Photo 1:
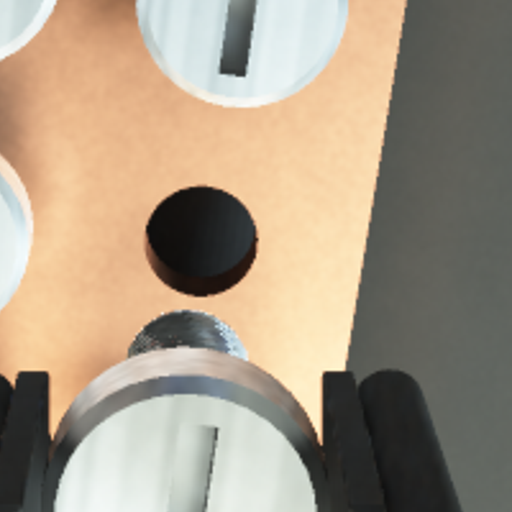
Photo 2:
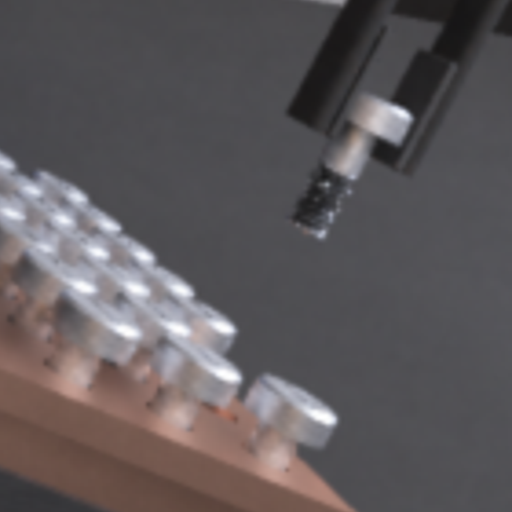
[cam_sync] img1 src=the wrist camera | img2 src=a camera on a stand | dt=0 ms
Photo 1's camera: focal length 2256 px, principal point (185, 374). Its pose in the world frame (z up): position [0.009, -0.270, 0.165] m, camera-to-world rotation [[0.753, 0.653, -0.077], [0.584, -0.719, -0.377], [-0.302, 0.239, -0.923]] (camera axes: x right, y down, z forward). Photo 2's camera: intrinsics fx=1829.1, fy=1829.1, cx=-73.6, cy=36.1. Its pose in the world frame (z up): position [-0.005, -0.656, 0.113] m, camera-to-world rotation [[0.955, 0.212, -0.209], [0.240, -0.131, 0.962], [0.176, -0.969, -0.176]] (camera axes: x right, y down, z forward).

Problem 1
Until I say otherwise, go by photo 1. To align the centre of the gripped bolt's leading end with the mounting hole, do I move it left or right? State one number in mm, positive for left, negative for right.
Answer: -1.1

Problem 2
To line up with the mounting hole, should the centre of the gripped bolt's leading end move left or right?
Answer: Right

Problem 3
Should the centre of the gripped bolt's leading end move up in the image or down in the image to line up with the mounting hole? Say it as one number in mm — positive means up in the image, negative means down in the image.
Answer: -0.8

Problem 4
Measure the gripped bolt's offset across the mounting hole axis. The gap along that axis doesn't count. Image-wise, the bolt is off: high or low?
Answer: High
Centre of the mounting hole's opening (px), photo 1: (201, 241)
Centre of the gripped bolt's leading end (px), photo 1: (186, 366)
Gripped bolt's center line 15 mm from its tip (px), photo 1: (186, 443)
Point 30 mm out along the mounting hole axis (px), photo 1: (203, 349)
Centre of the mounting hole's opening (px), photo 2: (216, 408)
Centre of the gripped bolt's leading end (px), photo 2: (304, 229)
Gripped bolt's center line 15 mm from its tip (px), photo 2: (343, 156)
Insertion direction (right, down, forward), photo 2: [-0.46, 0.89, 0.08]
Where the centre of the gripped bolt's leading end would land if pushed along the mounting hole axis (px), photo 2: (209, 404)
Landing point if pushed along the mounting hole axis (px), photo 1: (186, 232)
